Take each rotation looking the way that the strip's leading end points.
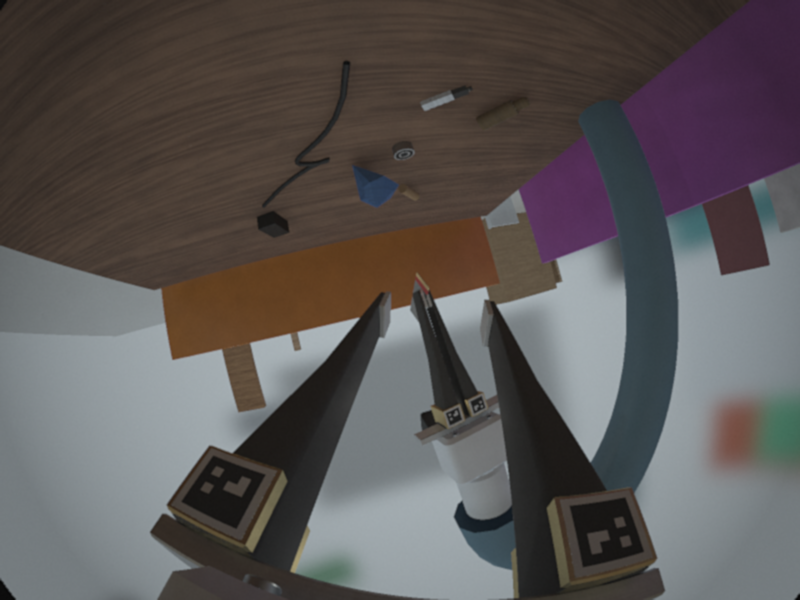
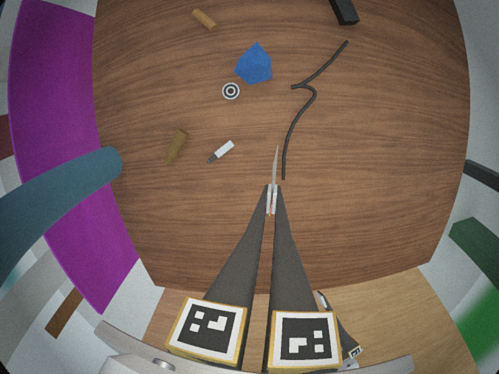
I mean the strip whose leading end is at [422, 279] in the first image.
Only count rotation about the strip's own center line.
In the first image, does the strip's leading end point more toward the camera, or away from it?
toward
